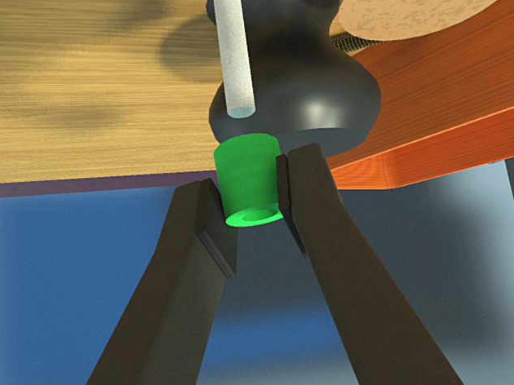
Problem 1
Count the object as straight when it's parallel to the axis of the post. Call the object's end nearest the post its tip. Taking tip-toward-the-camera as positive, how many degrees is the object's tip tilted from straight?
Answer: -9 degrees
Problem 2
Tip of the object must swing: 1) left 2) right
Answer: 2
